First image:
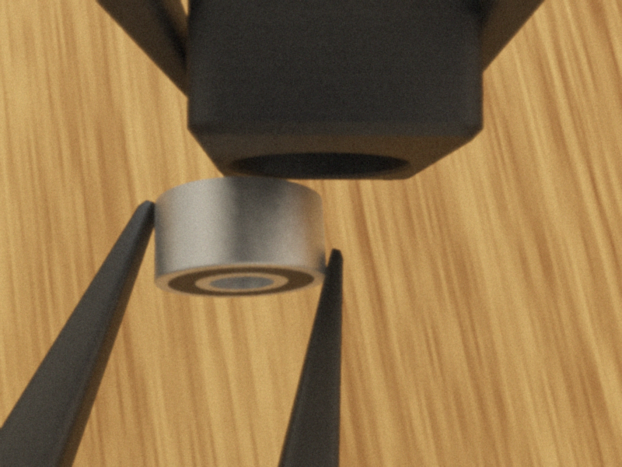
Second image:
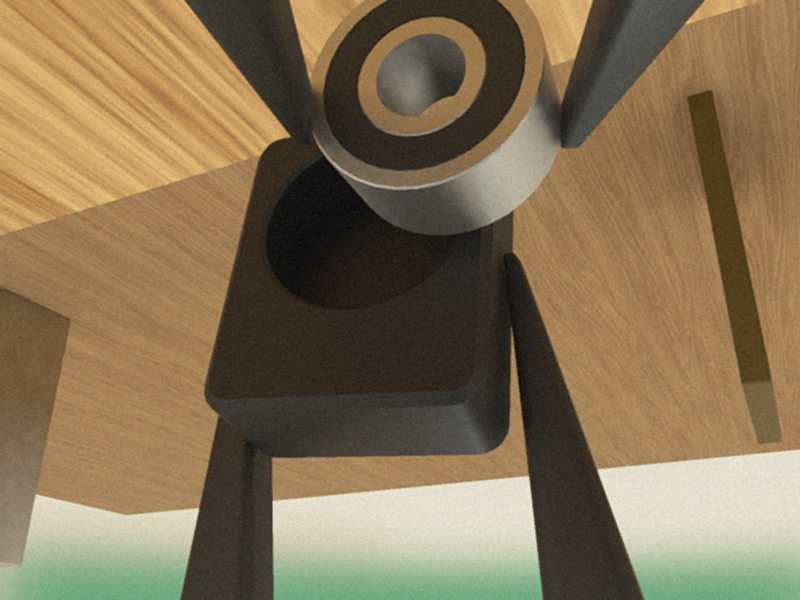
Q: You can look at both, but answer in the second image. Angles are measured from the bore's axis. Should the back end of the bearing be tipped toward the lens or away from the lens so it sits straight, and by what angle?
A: Away from the lens, 12°
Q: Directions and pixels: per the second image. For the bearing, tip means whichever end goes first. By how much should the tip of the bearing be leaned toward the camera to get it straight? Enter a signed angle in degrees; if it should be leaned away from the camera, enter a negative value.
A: 12°
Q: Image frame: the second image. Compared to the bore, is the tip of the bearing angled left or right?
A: Right.
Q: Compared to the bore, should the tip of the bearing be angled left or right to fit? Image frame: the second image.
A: Left.
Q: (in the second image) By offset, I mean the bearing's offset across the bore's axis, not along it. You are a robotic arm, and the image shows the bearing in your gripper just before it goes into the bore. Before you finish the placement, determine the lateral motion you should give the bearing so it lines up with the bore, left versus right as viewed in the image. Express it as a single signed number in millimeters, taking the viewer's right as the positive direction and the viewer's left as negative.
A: -20.6 mm
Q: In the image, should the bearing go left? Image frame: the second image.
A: Yes
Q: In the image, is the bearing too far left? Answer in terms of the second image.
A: No
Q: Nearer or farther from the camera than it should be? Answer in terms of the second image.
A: farther
